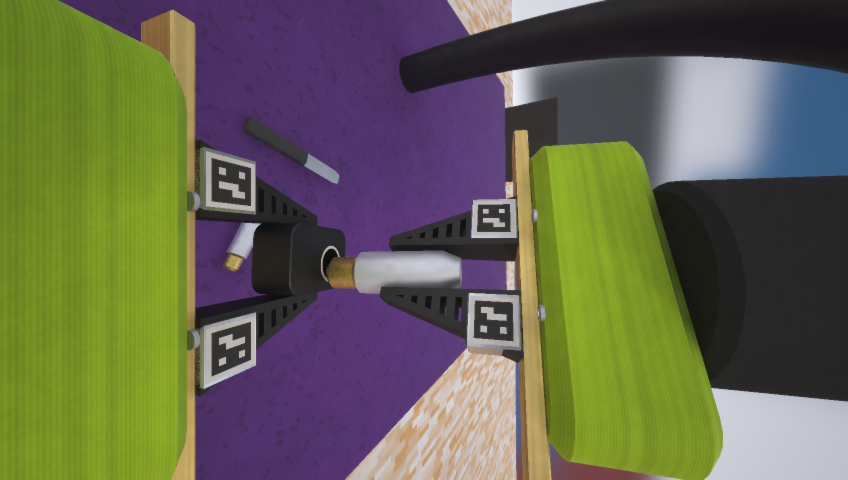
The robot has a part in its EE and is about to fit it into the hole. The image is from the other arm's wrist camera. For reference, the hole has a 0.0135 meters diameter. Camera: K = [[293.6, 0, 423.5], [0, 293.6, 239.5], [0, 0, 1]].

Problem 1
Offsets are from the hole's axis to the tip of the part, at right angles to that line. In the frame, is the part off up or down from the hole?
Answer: down
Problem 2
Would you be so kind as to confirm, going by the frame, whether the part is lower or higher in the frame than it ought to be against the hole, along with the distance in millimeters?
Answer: Lower, 4 mm
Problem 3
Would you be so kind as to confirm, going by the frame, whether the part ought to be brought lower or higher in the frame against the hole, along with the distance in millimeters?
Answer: Higher, 4 mm
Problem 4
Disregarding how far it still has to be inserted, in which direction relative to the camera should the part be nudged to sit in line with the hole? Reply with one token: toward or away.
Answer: away
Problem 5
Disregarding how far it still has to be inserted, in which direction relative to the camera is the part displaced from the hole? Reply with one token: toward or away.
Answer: toward
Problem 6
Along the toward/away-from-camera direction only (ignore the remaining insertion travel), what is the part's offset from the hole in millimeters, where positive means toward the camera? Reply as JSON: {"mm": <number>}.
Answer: {"mm": 3}
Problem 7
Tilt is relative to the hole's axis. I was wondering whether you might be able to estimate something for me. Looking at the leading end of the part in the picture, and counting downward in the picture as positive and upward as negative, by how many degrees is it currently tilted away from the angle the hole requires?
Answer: +2°
